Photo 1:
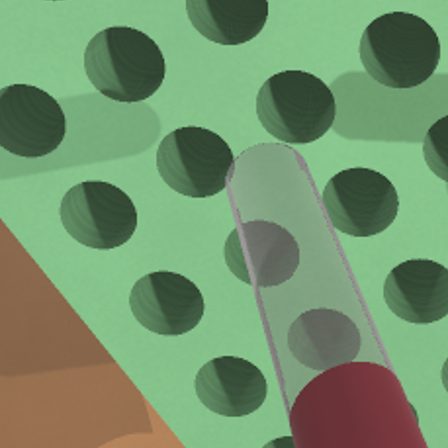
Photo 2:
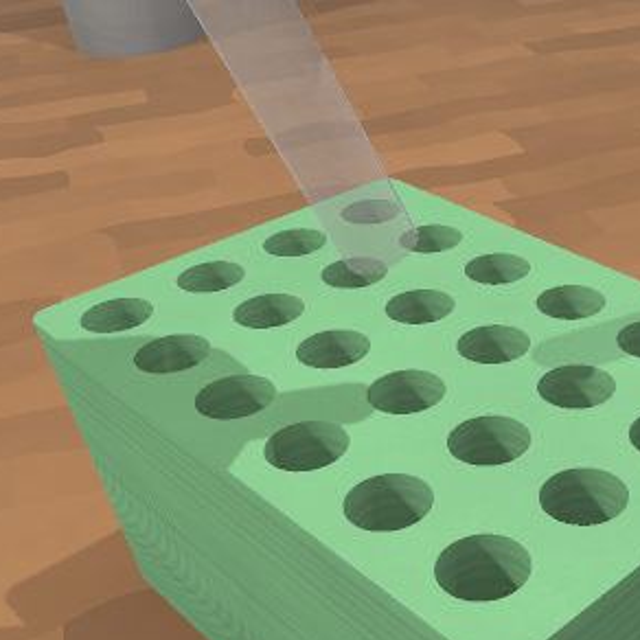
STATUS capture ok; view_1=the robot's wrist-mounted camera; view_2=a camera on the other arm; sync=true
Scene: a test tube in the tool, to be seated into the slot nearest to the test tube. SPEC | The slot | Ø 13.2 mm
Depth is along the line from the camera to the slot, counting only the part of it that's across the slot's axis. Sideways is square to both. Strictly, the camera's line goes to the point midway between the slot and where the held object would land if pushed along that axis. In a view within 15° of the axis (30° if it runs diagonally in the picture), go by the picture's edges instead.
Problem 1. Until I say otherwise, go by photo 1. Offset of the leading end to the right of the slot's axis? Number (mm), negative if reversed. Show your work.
Leading end at (266, 176), slot at (295, 107)
Gap along the axis ≈ 24.4 mm
Pushed straight in, it lands at (295, 111)
Its miss has a component of 1.7 px right
Scale that way ≈ 6.09 px/mm
Offset = 1.7 / 6.09 = 0.3 mm
Final answer: 0.3
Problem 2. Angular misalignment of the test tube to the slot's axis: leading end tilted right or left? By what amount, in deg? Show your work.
Leading end at (266, 176)
50 mm back along its center line: (346, 406)
If it were straight, that would be at (165, 399)
The difference has a component of 169.2 px right
At about 9.94 px/mm, that's 169.2 / 9.94 = 17.0 mm
Its tail end leans asin(17.0 / 50) = 20° that way, so its leading end points left
Final answer: Left, 20°
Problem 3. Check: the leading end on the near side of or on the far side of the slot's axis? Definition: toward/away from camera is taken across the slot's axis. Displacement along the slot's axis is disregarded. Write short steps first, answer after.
Photo 1: leading end at (266, 176), slot at (295, 107)
Photo 2: leading end at (385, 254), slot at (406, 391)
Let g be the gap along the axis, d the offset away from photo 1's camera, and s the offset to the right in photo 1
s ≈ 0.3 mm
In photo 1 it looks 10.6 mm out along the axis: 0.41 g + 0.91 d = 10.6
In photo 2 it looks 20.7 mm out along the axis: 0.84 g + 0.52 d + 0.19 s = 20.7
Solving: g = 24.1 mm, d = 0.8 mm
Final answer: Far side
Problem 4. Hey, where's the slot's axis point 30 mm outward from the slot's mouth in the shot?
(258, 189)
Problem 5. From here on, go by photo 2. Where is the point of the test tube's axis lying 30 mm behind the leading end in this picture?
(275, 60)
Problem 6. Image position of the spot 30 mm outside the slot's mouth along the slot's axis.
(381, 220)
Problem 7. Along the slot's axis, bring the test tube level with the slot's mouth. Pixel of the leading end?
(405, 389)
